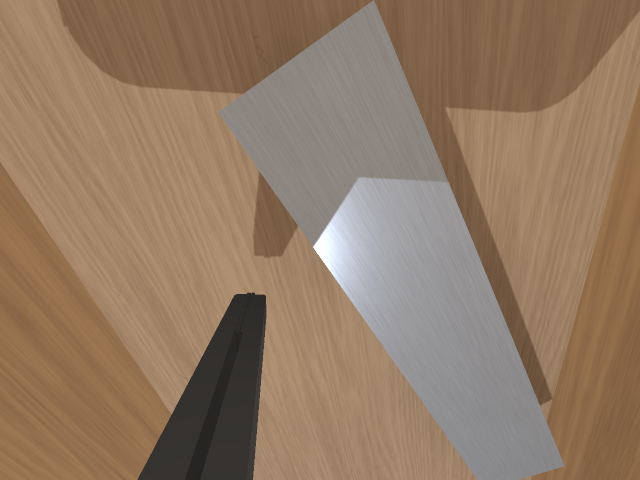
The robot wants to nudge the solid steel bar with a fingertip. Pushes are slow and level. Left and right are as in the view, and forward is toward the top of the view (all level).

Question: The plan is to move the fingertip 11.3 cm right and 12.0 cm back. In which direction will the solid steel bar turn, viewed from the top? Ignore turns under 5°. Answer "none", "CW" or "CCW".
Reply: none
